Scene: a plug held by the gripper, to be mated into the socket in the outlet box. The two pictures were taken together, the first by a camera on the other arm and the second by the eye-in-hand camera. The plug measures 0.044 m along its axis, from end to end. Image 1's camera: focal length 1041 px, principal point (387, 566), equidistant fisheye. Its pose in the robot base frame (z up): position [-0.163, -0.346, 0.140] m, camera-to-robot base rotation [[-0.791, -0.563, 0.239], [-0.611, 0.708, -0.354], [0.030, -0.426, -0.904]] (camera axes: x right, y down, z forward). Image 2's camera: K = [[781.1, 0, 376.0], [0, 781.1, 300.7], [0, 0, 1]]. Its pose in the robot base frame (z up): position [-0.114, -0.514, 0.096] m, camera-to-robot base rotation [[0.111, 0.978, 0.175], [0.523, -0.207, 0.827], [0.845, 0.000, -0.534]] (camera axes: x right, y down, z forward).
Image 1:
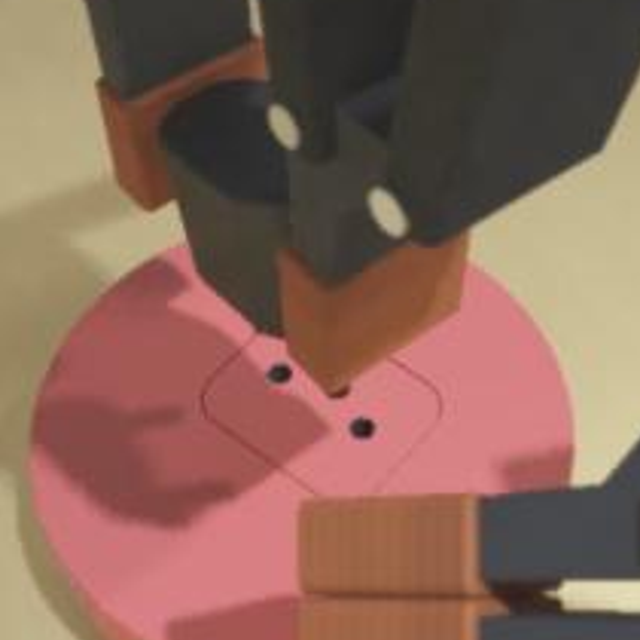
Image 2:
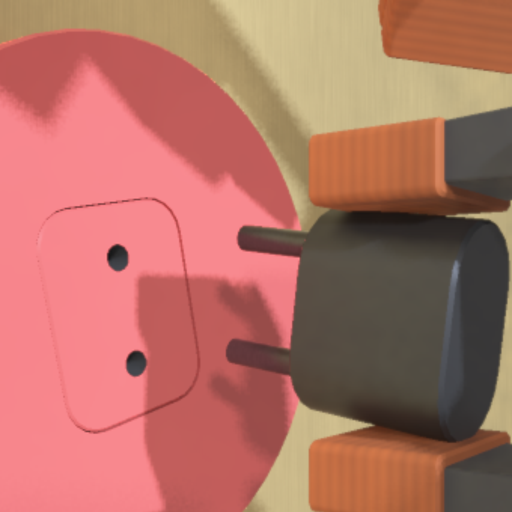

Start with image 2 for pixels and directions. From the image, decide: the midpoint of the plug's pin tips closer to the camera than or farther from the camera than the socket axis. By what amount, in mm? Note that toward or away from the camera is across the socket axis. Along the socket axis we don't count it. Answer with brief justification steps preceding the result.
Image 2: tip at (237, 294), socket at (127, 311)
Image 1: tip at (300, 358), socket at (320, 400)
Let g be the gap along the axis, d the offset away from image 2's camera, and s the offset downward in image 2
s ≈ -3.0 mm
In image 2 it looks 17.6 mm out along the axis: 0.64 g + 0.77 d + 0.01 s = 17.6
In image 1 it looks 6.9 mm out along the axis: 0.56 g - 0.49 d + 0.67 s = 6.9
Solving: g = 20.8 mm, d = 5.6 mm
Answer: Farther, 5.6 mm

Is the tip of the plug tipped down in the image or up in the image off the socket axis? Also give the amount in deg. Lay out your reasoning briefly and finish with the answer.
Tip at (237, 294)
30 mm back along its center line: (391, 319)
If it were straight, that would be at (391, 293)
The difference has a component of 26.0 px down in the image
At about 6.78 px/mm, that's 26.0 / 6.78 = 3.8 mm
Its rear end leans asin(3.8 / 30) = 7° that way, so its tip points up in the image
Answer: Up, 7°

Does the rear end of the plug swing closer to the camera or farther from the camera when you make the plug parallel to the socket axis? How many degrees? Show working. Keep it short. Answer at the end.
If it were straight, the plug would be seen about 48° from end-on
It's seen about 49° from end-on
Its rear end leans 49 - 48 = 1° farther from the camera, so its tip points closer to the camera
Answer: Closer, 1°

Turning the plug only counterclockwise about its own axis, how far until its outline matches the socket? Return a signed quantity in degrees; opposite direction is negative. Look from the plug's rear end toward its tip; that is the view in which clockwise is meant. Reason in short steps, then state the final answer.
Across its tip, its midline runs from (231, 362) to (244, 225)
Matched to the socket, that would run from (240, 360) to (234, 225)
So it's rolled about 12° clockwise
Answer: 12

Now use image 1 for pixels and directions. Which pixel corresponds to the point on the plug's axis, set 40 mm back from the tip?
(260, 158)

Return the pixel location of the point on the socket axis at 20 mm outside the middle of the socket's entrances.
(317, 331)

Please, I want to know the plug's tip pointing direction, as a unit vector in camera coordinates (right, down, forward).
[0.07, 0.50, 0.86]

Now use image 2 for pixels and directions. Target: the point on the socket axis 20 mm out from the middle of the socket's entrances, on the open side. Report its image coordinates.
(210, 312)

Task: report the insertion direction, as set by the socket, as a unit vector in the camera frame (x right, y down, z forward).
[-0.85, 0.00, 0.53]

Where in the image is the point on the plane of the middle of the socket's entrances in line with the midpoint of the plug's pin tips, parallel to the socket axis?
(152, 294)

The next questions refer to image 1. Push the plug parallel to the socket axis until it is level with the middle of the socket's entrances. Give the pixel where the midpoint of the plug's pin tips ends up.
(305, 428)

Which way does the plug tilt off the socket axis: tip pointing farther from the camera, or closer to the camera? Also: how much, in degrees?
Closer, 5°
